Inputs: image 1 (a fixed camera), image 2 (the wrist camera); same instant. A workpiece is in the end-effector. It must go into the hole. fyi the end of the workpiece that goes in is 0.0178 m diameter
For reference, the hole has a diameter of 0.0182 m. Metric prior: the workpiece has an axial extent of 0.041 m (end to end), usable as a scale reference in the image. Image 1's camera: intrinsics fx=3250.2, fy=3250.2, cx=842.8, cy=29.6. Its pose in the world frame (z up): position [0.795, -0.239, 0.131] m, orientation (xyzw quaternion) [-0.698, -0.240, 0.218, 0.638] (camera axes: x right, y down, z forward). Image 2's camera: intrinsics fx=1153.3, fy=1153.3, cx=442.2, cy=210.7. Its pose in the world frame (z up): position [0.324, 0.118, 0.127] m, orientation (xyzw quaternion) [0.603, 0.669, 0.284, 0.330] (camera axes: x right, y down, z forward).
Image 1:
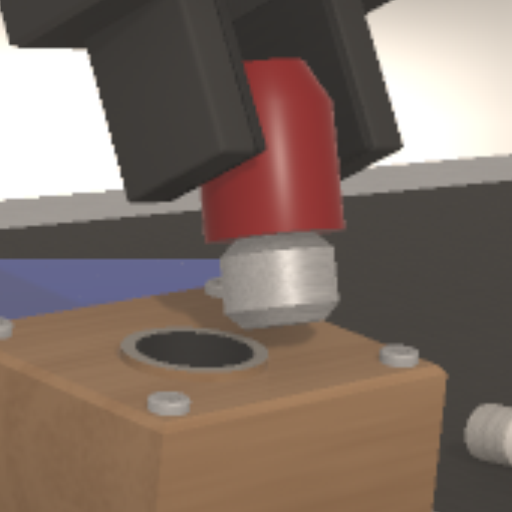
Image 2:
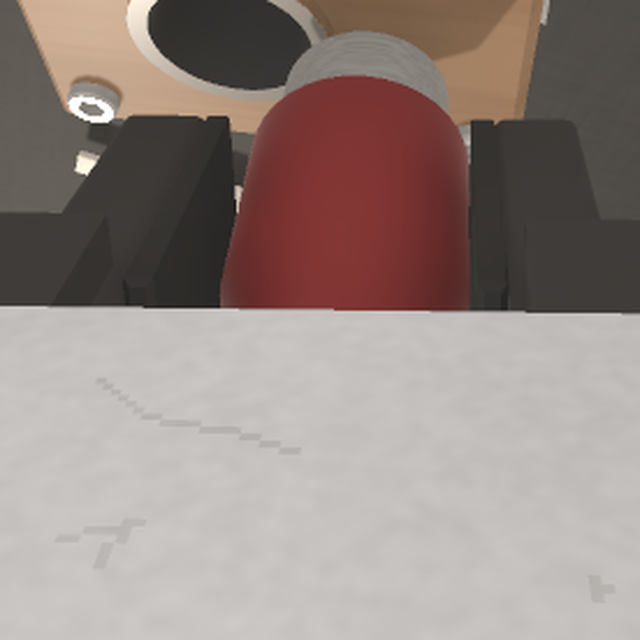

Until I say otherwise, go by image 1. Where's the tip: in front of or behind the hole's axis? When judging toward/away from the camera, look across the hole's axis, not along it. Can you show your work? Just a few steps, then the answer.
Image 1: tip at (283, 325), hole at (195, 349)
Image 2: tip at (368, 88), hole at (230, 40)
Let g be the gap along the axis, d the offset away from image 1's camera, and s the offset to the right in image 1
s ≈ 13.2 mm
In image 1 it looks 4.8 mm out along the axis: 0.95 g + 0.3 d = 4.8
In image 2 it looks 1.1 mm out along the axis: 0.81 g - 0.51 d + 0.27 s = 1.1
Solving: g = 2.3 mm, d = 8.6 mm
So: behind
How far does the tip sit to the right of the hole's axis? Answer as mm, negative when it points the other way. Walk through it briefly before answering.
Tip at (283, 325), hole at (195, 349)
Gap along the axis ≈ 2.4 mm
Pushed straight in, it lands at (282, 339)
Its miss has a component of 85.8 px to the right
Scale that way ≈ 6.52 px/mm
Offset = 85.8 / 6.52 = 13.2 mm
So: 13.2
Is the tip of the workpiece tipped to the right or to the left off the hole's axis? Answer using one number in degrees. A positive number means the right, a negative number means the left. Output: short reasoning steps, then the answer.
Tip at (283, 325)
30 mm back along its center line: (265, 135)
If it were straight, that would be at (301, 140)
The difference has a component of 36.1 px to the left
At about 6.47 px/mm, that's 36.1 / 6.47 = 5.6 mm
Its tail end leans asin(5.6 / 30) = 11° that way, so its tip points to the right
So: 11
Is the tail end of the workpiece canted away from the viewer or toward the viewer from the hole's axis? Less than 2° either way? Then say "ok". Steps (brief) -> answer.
If it were straight, the workpiece would be seen about 73° from end-on
It's seen about 91° from end-on
Its tail end leans 91 - 73 = 18° away from the viewer, so its tip points toward the viewer
So: away
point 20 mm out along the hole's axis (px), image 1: (206, 224)
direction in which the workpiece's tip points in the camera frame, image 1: [0.11, 0.99, -0.10]
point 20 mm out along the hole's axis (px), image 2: (191, 198)
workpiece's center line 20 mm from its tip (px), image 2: (356, 204)
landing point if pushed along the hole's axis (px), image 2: (371, 71)
